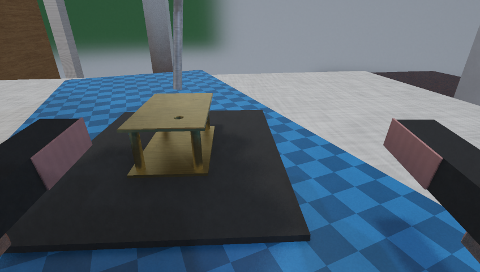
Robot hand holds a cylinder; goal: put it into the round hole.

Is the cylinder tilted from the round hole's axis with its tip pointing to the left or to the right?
Left

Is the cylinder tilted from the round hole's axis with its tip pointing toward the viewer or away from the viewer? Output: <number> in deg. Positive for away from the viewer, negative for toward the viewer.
-8
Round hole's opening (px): (178, 117)
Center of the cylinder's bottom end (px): (177, 89)
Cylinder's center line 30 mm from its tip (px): (178, 25)
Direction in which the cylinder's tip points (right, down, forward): [-0.07, 0.96, 0.25]
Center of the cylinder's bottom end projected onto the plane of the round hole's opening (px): (180, 117)
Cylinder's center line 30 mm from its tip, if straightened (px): (170, 24)
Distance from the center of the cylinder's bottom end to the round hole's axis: 1.4 mm
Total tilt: 11 deg
